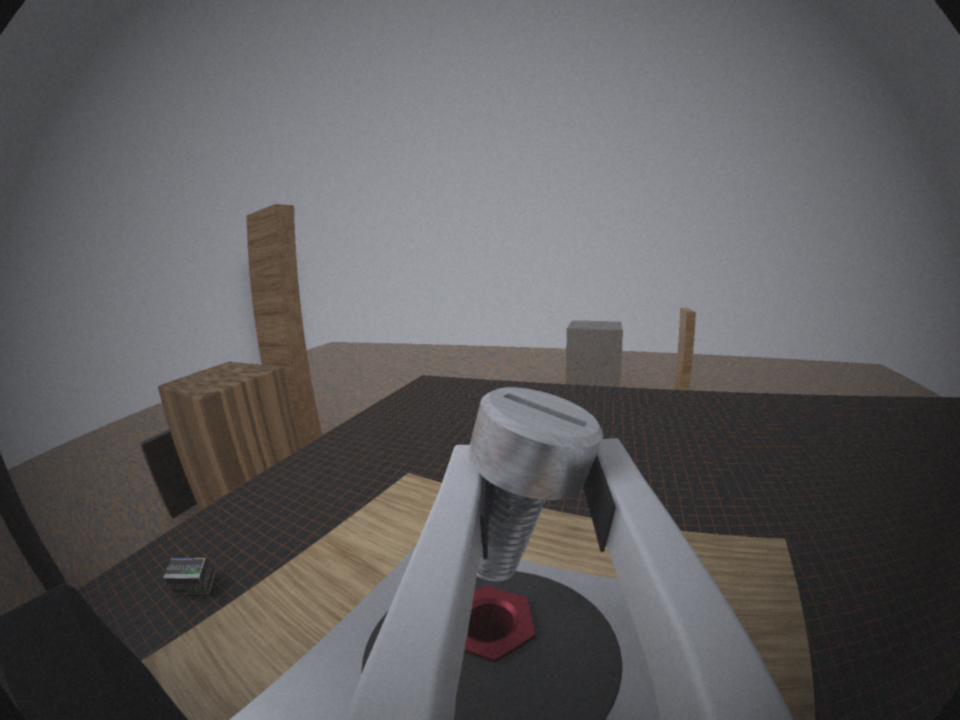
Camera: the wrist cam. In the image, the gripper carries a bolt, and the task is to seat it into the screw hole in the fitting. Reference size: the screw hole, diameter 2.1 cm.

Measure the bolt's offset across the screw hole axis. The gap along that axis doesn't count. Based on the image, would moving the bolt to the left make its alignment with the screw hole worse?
No
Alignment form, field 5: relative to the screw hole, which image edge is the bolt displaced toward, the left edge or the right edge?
Right edge
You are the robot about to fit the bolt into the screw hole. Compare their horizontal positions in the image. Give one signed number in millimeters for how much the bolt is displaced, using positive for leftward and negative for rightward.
-1.9 mm
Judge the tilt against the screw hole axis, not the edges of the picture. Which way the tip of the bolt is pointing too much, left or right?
It points too much to the left.
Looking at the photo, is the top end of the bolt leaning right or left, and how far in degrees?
Right, 16°
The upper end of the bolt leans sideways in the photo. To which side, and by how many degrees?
Right, 16°
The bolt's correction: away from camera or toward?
Toward the camera.
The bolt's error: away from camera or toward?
Away from the camera.
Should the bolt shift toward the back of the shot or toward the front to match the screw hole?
Toward the front
